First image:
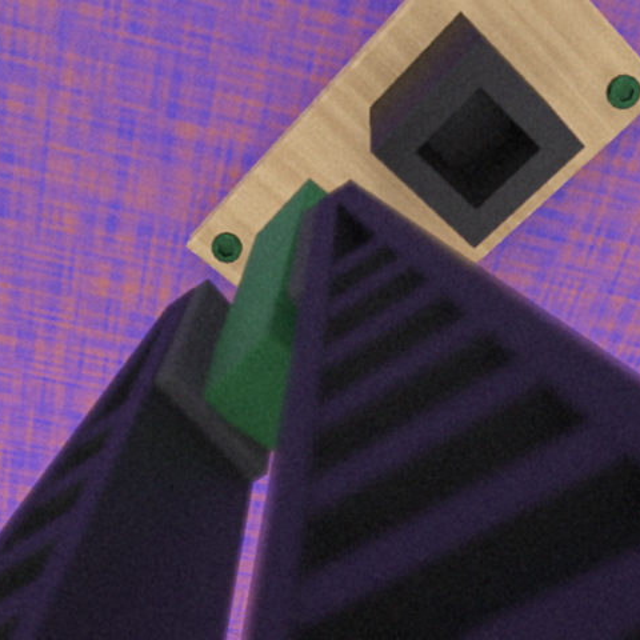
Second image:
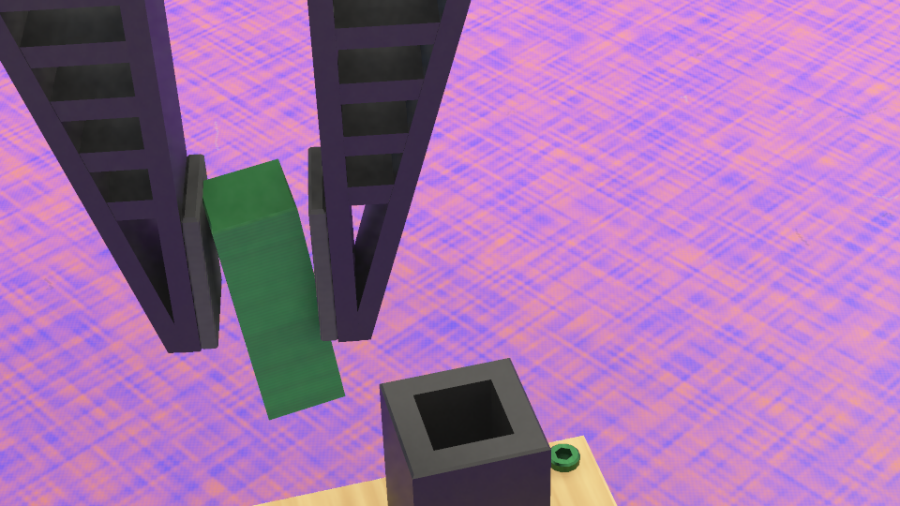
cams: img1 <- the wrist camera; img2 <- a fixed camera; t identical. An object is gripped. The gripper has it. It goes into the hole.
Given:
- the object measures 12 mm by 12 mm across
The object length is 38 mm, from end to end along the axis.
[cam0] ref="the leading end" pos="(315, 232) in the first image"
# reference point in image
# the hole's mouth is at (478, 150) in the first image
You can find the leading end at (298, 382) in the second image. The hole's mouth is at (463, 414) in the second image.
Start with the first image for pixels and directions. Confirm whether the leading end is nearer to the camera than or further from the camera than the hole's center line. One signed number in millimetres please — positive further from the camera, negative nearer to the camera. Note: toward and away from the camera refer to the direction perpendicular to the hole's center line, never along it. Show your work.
The first image: leading end at (315, 232), hole at (478, 150)
The second image: leading end at (298, 382), hole at (463, 414)
Let g be the gap along the axis, d the offset away from the first image's camera, and s the offset to the right in the first image
s ≈ -24.0 mm
In the first image it looks 0.8 mm out along the axis: 0.3 g + 0.9 d + 0.32 s = 0.8
In the second image it looks 5.5 mm out along the axis: 0.72 g - 0.62 d - 0.3 s = 5.5
Solving: g = 4.5 mm, d = 7.9 mm
=> 7.9
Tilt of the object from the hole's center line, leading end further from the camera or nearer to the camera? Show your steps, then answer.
Leading end at (315, 232)
30 mm back along its center line: (287, 356)
If it were straight, that would be at (300, 330)
The difference has a component of 25.1 px further from the camera
At about 7.99 px/mm, that's 25.1 / 7.99 = 3.1 mm
Its back end leans asin(3.1 / 30) = 6° that way, so its leading end points nearer to the camera
=> nearer
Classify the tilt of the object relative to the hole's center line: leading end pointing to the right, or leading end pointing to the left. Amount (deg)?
4° right
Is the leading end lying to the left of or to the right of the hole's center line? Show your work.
Leading end at (315, 232), hole at (478, 150)
Gap along the axis ≈ 4.5 mm
Pushed straight in, it lands at (316, 221)
Its miss has a component of 167.5 px to the left
Scale that way ≈ 6.99 px/mm
Offset = 167.5 / 6.99 = 24.0 mm
=> left
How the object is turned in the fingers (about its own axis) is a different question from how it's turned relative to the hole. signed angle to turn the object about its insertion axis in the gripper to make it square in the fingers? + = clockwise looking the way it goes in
+13°
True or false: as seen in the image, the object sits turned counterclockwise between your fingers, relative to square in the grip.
True
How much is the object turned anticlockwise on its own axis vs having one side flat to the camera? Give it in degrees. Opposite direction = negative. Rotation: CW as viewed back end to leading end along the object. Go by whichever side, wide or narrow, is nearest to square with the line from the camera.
-28
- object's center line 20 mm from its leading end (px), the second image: (272, 288)
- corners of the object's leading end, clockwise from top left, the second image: (253, 368), (326, 345), (345, 397), (269, 421)
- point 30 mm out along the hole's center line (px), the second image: (458, 261)
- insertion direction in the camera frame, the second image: [0.03, 0.78, 0.62]
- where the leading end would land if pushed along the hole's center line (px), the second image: (301, 404)
